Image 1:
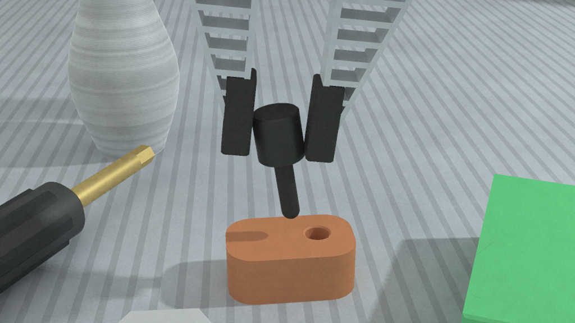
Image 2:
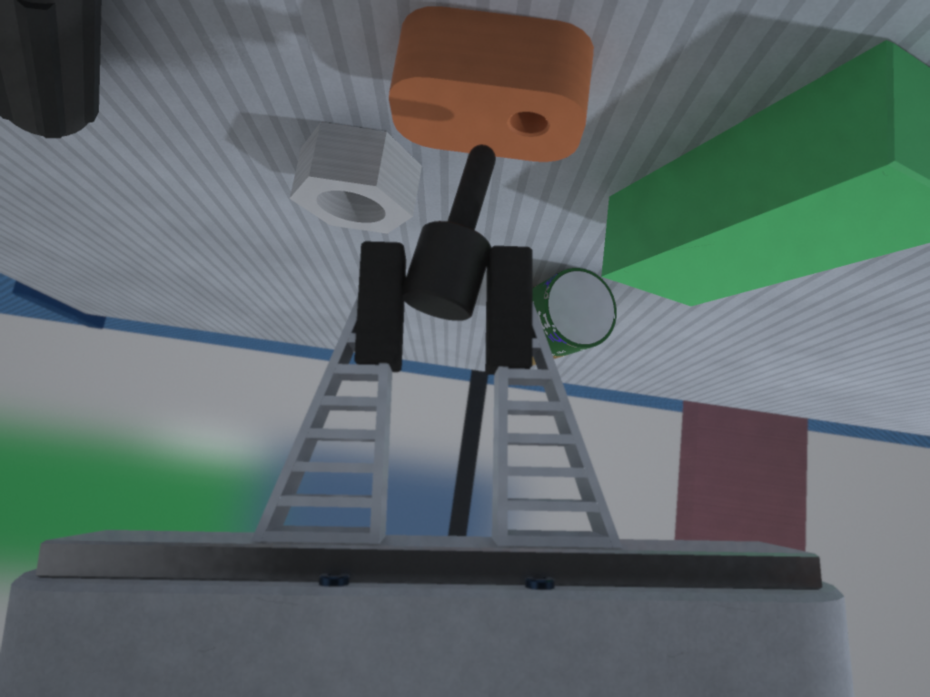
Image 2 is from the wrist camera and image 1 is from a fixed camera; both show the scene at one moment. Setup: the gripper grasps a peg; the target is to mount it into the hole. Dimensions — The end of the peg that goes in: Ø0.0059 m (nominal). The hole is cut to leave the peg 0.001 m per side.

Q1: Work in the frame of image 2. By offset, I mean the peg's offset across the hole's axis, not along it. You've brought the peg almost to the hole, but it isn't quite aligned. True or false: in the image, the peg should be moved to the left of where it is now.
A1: False

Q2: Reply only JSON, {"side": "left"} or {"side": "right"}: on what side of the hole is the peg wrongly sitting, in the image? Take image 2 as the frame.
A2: {"side": "left"}

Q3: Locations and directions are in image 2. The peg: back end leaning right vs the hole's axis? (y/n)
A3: no

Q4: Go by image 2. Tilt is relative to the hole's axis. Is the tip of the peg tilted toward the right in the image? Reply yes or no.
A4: yes
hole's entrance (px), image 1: (317, 232)
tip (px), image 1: (291, 217)
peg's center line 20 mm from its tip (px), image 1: (282, 161)
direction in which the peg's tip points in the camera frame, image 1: [0.14, 0.89, 0.42]
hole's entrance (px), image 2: (528, 124)
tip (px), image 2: (485, 147)
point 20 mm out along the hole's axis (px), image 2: (516, 211)
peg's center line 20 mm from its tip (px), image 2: (459, 231)
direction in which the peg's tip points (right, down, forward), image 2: [0.27, -0.93, 0.24]
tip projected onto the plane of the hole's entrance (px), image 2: (489, 120)
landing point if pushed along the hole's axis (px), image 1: (291, 234)

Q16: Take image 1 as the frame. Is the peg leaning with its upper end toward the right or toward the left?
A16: Its upper end is leaning toward the left.

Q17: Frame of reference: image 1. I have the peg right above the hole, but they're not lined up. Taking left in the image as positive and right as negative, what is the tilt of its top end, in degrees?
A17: 8°
